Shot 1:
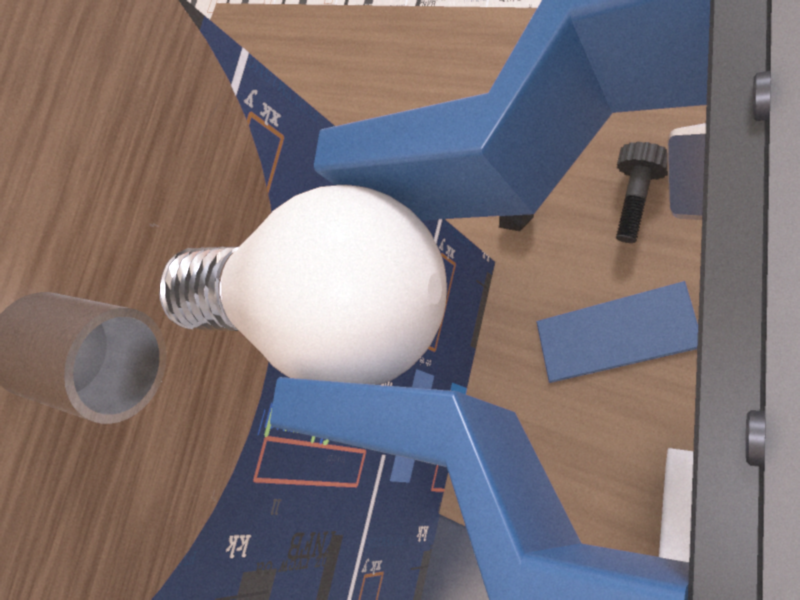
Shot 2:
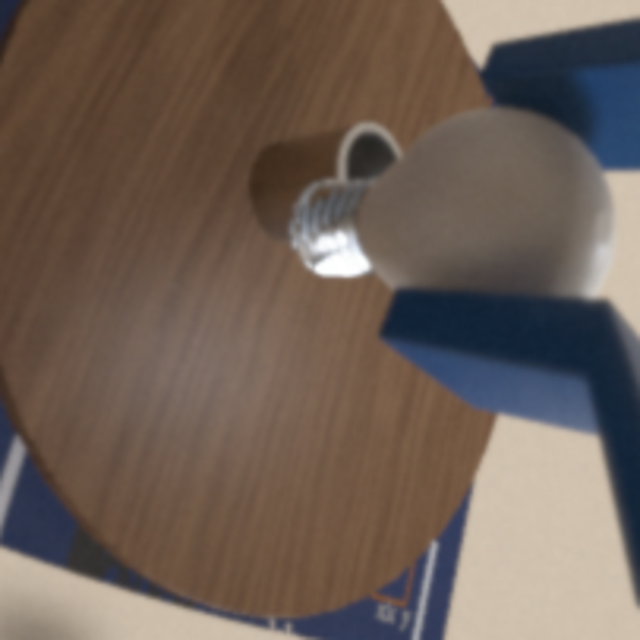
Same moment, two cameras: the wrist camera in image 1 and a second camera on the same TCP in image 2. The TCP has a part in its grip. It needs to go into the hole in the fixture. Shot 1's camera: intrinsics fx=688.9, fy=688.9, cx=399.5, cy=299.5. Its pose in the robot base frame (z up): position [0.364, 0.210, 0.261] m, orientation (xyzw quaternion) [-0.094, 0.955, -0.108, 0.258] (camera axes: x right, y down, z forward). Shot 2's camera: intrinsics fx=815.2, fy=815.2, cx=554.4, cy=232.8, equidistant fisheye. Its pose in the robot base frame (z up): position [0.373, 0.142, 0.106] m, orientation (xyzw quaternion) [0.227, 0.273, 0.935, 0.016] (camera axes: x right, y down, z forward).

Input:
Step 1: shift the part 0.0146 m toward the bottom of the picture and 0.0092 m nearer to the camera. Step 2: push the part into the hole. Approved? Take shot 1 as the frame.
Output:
No. Swing the part's back end 7° toward the bottom of the picture, pivoting on its leading end. Then make that move, and slide it straight in.
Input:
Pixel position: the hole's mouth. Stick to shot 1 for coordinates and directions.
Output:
[119, 365]
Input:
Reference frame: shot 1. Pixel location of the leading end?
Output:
[189, 289]
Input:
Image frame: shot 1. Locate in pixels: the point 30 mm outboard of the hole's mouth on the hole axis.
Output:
[261, 403]
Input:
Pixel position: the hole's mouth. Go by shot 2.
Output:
[374, 176]
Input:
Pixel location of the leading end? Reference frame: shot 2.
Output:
[322, 226]
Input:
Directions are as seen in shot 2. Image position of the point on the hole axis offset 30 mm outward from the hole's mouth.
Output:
[533, 150]
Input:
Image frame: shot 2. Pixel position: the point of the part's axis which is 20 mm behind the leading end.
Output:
[425, 226]
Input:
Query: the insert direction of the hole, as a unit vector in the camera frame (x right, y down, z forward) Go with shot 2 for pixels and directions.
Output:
[-0.90, 0.09, 0.43]
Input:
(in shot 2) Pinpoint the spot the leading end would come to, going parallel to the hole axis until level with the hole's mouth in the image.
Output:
[317, 227]
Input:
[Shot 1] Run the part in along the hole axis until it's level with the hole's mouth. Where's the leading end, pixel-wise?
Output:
[185, 288]
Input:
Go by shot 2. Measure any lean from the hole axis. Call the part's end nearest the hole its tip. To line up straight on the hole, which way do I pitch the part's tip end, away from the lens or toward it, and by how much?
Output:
Toward the lens, 4°
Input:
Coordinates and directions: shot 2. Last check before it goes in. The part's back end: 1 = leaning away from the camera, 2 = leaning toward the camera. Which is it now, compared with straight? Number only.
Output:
2
